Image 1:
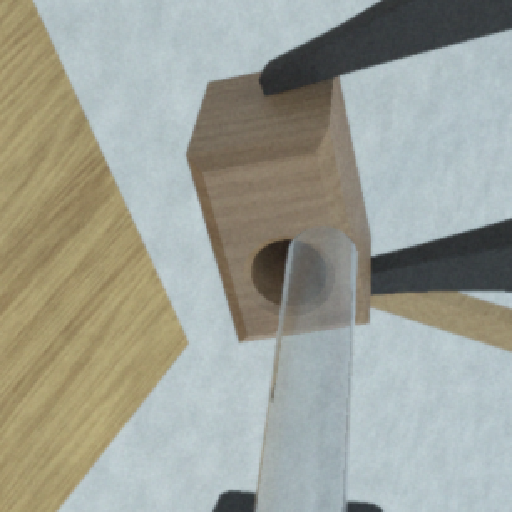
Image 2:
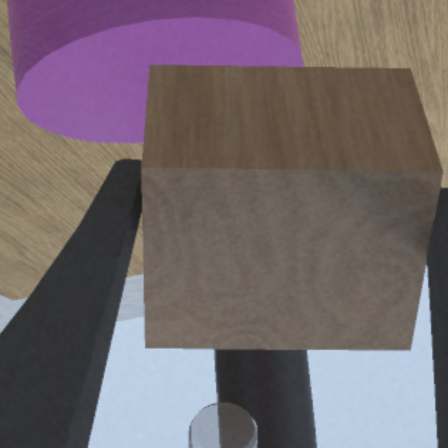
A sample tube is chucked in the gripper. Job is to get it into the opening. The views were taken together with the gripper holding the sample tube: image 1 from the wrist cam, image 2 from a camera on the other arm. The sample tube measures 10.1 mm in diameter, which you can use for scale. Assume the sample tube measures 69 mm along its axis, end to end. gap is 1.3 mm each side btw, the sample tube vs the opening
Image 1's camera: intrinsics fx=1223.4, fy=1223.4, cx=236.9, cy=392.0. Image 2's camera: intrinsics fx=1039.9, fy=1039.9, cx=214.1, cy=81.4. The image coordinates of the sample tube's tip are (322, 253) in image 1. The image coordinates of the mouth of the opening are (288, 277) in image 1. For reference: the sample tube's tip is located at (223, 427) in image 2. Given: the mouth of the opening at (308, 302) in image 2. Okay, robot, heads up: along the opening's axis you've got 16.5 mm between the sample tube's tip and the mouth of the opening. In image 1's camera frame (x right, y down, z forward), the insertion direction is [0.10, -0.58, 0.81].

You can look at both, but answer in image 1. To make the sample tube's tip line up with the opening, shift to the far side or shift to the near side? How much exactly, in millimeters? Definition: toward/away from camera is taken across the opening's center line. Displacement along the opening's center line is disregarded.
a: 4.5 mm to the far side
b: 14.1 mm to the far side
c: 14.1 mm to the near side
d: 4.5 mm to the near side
b
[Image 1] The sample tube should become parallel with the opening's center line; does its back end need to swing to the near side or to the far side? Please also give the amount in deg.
0.5° to the near side
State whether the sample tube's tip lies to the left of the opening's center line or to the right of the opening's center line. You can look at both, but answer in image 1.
Right
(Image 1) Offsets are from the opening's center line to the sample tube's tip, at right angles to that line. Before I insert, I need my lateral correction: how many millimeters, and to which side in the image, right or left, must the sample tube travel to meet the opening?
4.9 mm, left
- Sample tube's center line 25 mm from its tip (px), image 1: (314, 349)
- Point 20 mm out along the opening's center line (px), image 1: (279, 344)
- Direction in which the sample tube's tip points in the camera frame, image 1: [0.10, -0.59, 0.80]
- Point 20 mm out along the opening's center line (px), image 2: (299, 395)
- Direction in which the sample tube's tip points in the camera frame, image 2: [0.02, -0.84, -0.55]
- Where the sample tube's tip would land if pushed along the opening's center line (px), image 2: (226, 348)
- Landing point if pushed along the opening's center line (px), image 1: (327, 202)
